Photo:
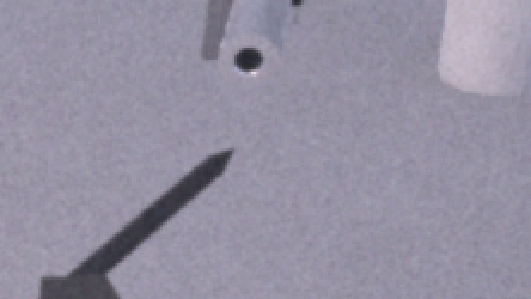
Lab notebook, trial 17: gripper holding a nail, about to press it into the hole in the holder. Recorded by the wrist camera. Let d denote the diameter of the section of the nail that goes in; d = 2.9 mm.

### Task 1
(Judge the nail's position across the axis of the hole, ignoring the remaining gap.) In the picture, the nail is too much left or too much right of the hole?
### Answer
Too much right

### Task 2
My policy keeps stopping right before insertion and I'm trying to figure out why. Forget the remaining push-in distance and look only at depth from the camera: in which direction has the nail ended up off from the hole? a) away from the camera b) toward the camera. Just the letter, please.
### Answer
b

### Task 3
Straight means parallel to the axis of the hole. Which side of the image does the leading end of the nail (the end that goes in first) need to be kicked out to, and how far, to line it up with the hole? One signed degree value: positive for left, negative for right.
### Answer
24°
